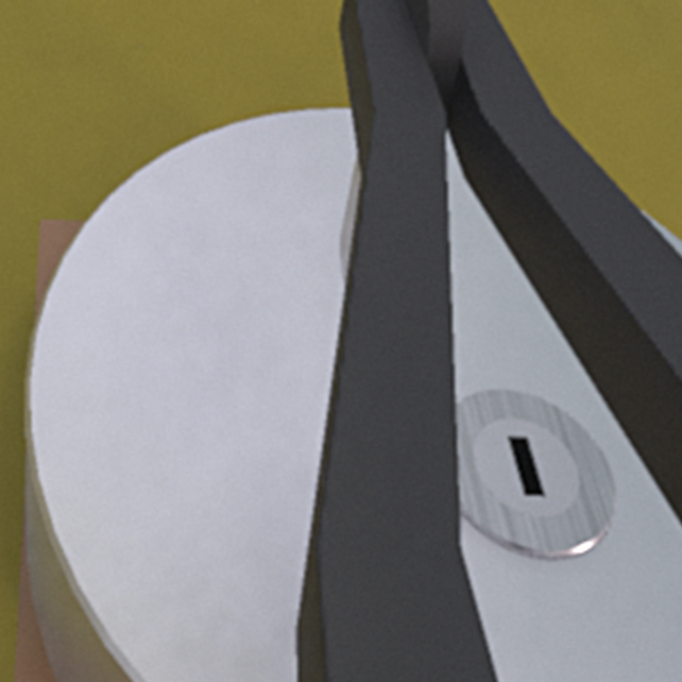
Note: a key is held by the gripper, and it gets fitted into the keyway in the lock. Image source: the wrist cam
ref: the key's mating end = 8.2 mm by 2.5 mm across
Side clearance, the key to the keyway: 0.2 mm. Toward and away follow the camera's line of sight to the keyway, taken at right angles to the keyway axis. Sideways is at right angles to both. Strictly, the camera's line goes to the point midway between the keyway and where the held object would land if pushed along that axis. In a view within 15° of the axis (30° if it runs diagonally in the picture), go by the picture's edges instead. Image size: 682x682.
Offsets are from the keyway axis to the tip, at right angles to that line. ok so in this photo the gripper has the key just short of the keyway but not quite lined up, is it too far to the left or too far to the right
too far to the left
